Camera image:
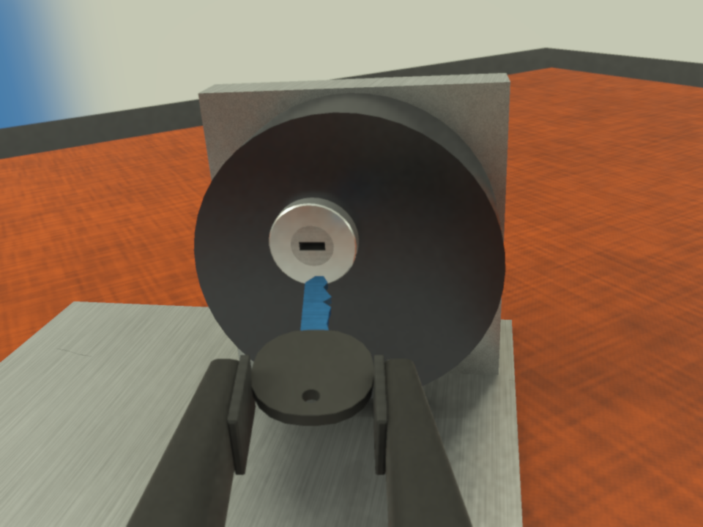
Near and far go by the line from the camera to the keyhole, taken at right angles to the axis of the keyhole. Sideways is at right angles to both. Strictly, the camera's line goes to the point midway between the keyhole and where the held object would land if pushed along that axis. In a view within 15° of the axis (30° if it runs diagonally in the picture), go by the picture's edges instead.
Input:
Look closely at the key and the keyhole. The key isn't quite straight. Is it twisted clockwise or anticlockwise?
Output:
clockwise

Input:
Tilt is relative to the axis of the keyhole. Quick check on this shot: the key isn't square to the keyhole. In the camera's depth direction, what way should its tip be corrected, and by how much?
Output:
Away from the camera, 6°

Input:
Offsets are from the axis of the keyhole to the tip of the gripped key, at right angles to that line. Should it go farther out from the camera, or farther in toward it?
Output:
Farther out from the camera, 3 mm.

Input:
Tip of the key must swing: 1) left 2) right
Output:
2

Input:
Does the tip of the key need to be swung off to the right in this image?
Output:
Yes.

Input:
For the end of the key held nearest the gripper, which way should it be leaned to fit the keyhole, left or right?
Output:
left

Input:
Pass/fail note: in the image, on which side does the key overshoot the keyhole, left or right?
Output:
Right

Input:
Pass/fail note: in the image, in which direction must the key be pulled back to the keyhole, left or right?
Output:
Left
